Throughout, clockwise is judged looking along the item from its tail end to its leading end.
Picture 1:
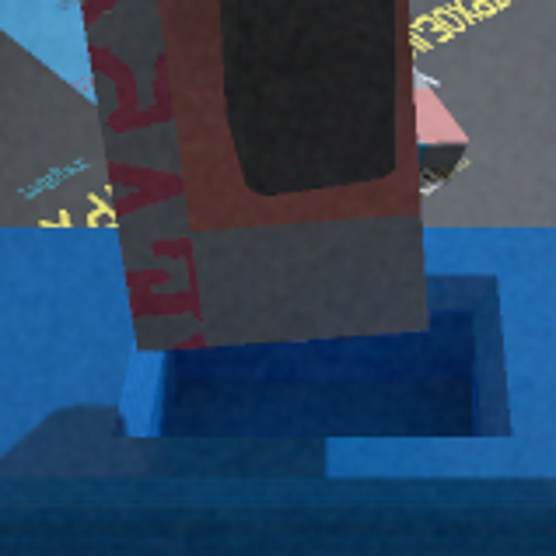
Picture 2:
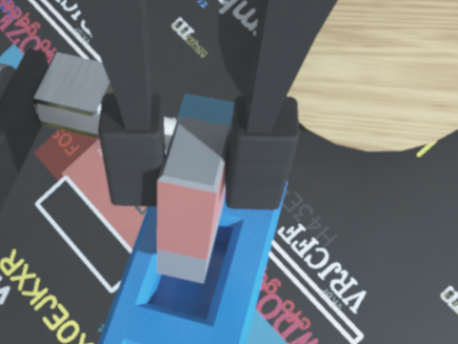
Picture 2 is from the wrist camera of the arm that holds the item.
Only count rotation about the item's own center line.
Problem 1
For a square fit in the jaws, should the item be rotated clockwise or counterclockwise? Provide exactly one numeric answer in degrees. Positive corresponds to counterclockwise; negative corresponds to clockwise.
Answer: 11
